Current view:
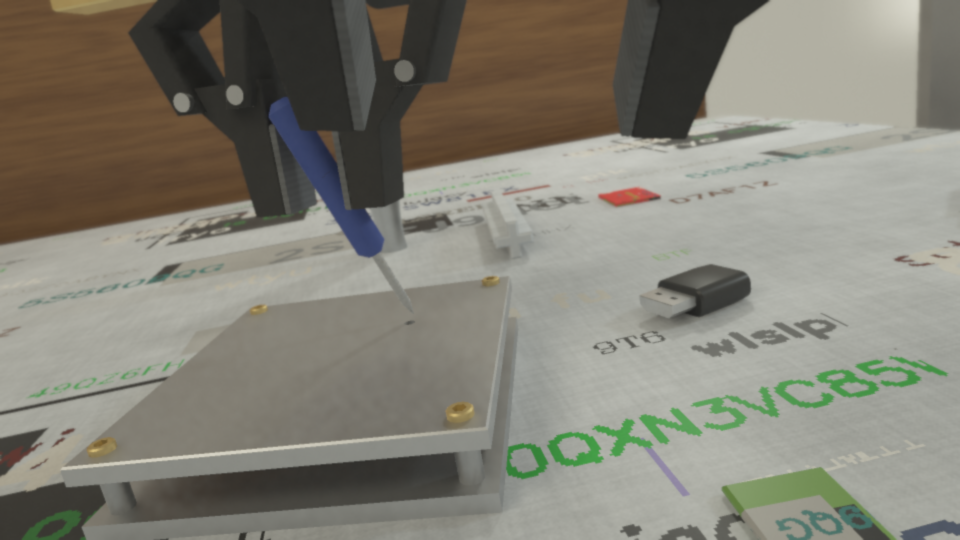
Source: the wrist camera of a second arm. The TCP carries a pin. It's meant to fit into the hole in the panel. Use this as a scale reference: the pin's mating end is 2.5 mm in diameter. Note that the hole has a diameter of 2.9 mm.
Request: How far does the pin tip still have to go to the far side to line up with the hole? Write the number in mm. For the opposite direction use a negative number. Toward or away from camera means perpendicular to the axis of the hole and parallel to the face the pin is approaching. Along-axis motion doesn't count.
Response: -3.0
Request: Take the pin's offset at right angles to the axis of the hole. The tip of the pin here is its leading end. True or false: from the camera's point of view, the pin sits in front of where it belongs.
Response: False
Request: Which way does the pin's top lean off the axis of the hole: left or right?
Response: left
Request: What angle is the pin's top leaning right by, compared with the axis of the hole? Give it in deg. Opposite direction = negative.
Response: -20.3
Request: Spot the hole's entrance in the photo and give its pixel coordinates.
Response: (409, 322)
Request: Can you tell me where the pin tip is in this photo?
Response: (413, 313)
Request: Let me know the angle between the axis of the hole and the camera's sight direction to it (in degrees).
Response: 70.4 degrees
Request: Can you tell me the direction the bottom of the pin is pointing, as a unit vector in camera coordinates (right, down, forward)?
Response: [0.49, 0.83, 0.27]
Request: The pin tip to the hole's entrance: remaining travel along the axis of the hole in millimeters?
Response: 1.2 mm
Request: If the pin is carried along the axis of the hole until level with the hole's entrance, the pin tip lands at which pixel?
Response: (414, 317)
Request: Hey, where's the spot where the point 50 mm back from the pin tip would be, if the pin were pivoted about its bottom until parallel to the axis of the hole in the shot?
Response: (376, 125)
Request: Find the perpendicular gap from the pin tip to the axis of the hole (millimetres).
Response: 3.4 mm
